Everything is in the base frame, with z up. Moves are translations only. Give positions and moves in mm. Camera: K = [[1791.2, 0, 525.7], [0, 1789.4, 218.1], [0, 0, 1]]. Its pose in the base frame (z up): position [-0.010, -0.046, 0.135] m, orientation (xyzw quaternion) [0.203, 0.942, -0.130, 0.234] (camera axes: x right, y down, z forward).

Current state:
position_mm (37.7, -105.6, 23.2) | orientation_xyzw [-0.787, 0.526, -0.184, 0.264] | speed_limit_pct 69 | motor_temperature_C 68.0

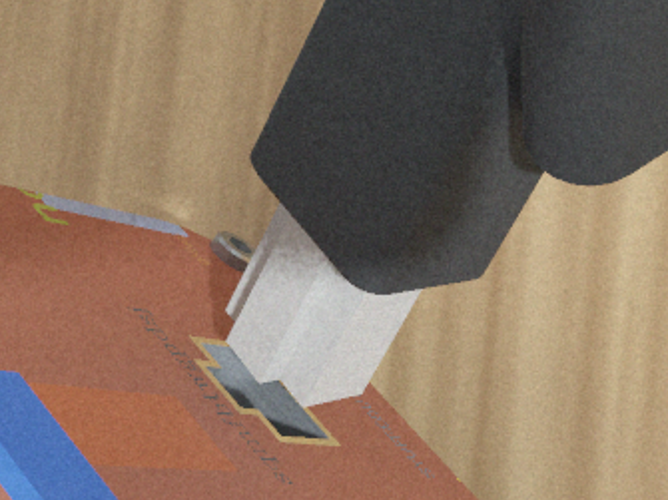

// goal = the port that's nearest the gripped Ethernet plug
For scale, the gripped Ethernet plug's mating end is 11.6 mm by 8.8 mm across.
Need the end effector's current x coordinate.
37.7 mm
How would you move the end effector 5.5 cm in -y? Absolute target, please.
(37.7, -160.6, 23.2)
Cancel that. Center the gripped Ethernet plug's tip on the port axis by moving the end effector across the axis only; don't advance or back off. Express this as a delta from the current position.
(0.0, 0.0, 0.0)
